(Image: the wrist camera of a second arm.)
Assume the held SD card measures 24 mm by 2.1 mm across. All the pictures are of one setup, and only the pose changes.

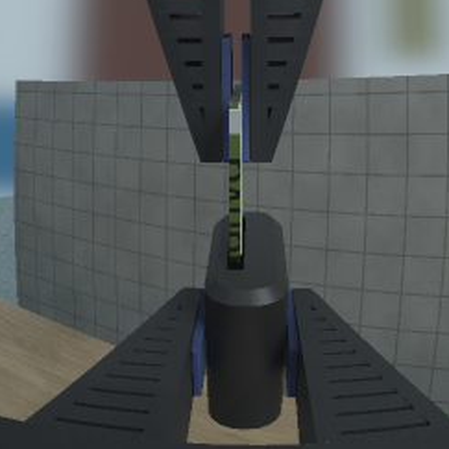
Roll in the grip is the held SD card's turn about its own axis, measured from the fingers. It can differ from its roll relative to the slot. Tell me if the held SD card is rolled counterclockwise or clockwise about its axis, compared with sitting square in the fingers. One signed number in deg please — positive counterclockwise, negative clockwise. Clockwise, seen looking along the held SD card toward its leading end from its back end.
0
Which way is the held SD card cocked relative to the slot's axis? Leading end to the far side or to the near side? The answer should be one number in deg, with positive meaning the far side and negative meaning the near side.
0
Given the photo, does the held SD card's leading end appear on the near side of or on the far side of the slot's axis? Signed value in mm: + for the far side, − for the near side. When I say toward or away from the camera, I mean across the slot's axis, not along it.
0
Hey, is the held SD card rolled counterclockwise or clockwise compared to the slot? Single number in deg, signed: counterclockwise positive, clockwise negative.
0

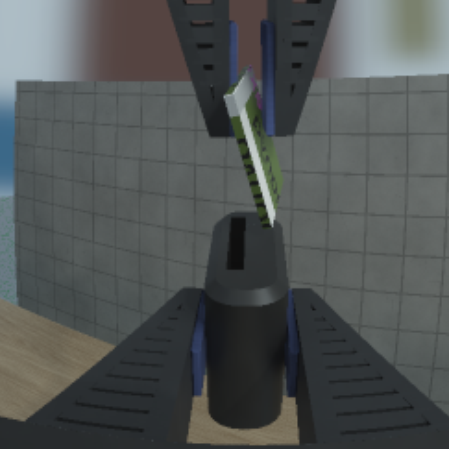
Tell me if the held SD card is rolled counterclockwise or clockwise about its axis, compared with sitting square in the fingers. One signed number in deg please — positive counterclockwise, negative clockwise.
-14
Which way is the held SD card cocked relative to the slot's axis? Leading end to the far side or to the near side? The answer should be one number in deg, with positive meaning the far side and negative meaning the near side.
3
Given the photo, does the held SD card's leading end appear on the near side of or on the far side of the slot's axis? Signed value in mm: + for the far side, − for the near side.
12
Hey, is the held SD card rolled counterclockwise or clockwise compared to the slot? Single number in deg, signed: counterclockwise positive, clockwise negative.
-10
